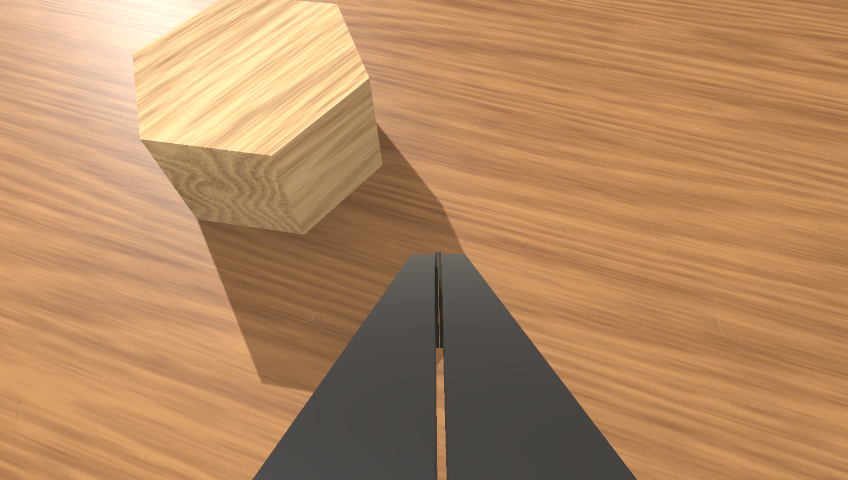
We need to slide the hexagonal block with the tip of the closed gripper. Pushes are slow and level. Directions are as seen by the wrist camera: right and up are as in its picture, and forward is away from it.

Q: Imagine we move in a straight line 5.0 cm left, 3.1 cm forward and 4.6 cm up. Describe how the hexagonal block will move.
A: It slides along with almost no turn.

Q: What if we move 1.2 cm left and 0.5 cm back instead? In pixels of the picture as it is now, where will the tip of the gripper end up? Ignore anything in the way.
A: (396, 272)
